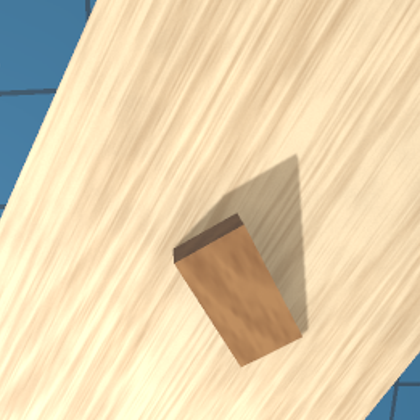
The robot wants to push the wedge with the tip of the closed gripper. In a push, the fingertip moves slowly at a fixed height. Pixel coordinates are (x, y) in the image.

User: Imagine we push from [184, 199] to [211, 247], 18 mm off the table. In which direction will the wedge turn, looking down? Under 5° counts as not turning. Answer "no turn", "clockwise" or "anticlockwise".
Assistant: no turn
